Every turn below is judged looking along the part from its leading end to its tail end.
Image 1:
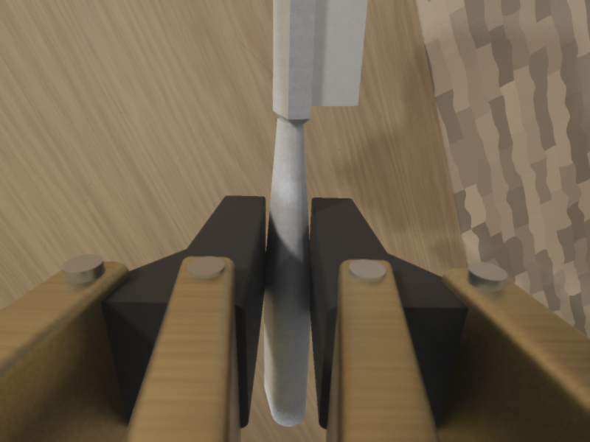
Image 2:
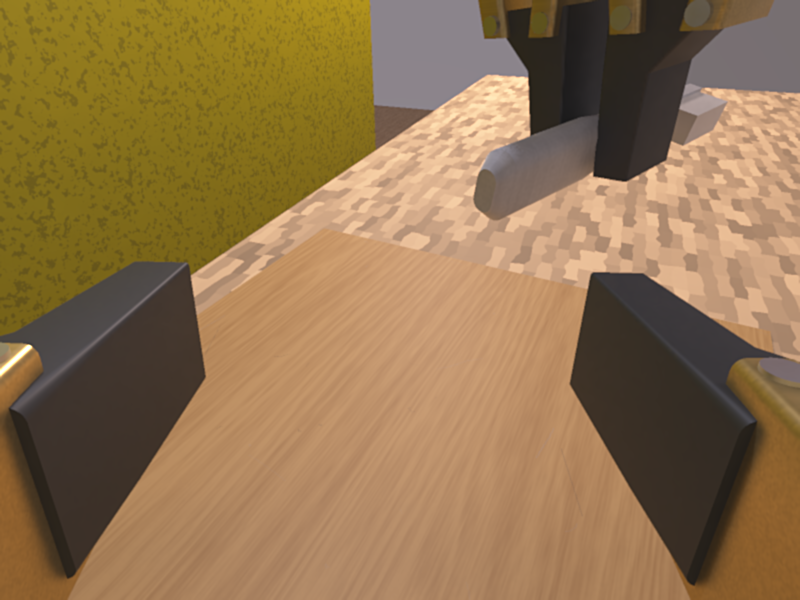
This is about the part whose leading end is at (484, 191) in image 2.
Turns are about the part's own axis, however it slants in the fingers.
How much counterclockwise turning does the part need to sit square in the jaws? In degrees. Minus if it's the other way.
16
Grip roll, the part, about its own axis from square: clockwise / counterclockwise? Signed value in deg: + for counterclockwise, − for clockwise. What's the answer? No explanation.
-16
